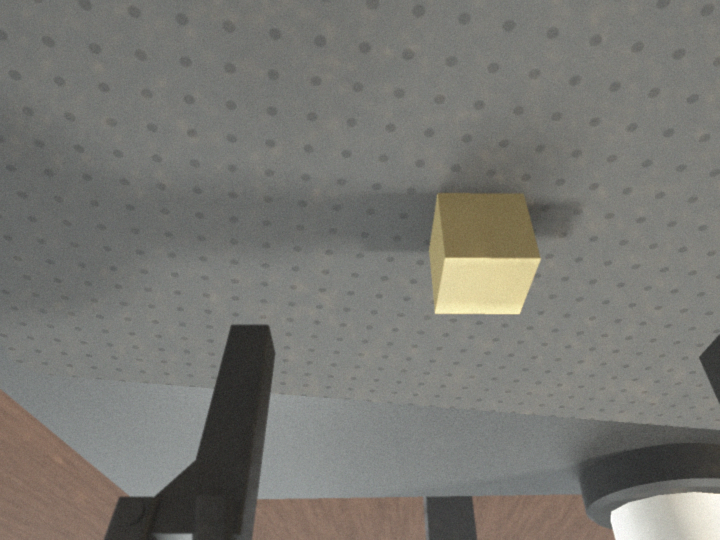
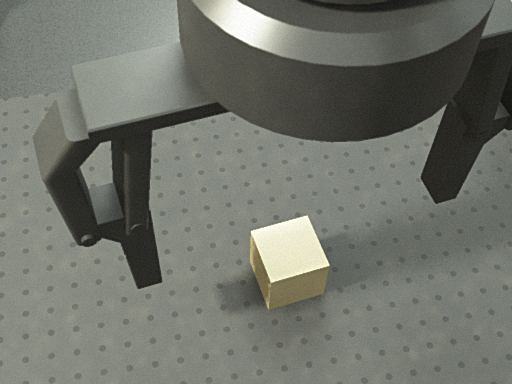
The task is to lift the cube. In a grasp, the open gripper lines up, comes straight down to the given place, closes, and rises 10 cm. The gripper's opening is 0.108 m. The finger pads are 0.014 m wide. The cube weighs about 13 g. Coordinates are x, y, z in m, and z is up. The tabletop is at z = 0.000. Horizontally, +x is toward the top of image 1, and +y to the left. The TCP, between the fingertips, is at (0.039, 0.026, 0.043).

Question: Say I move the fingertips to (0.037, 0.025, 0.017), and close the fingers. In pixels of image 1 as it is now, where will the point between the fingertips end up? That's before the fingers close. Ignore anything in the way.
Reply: (481, 265)

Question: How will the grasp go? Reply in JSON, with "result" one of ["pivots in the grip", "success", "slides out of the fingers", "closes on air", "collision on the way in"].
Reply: {"result": "success"}

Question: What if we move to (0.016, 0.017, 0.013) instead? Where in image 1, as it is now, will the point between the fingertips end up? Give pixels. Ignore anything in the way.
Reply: (495, 299)

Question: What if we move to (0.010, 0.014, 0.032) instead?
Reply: (509, 364)
